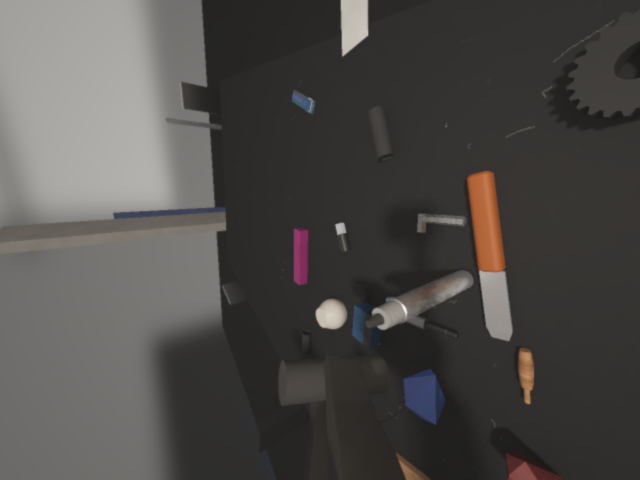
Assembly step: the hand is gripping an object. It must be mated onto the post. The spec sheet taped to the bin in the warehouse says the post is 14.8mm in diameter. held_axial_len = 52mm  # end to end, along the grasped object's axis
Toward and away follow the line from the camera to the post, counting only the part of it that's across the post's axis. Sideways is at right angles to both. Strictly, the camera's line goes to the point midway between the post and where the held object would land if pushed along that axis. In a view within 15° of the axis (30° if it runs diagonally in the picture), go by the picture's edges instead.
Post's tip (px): [368, 324]
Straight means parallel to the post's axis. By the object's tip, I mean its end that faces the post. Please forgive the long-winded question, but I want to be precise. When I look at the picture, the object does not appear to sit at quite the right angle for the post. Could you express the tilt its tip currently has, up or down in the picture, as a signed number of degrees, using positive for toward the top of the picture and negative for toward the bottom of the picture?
-20.0°
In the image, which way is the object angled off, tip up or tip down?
Tip down
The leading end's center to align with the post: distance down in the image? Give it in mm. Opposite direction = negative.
-24
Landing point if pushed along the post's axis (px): [390, 365]
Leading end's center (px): [379, 373]
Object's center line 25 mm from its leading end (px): [336, 377]
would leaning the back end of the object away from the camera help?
no
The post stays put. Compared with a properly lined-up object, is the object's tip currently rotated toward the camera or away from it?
The tip is rotated 1.9° toward the camera.
